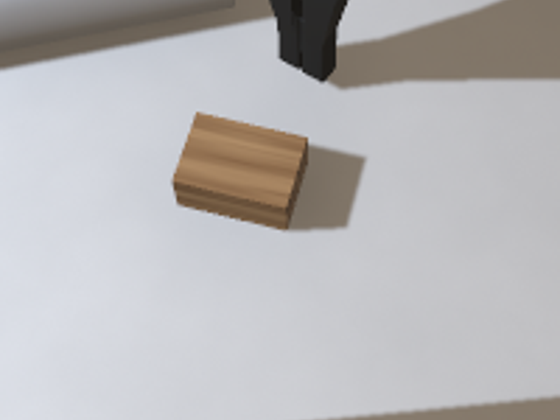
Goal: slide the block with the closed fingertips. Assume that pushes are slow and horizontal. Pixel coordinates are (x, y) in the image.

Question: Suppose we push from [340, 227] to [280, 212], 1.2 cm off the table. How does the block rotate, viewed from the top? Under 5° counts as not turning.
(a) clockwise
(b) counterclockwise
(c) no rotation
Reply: a
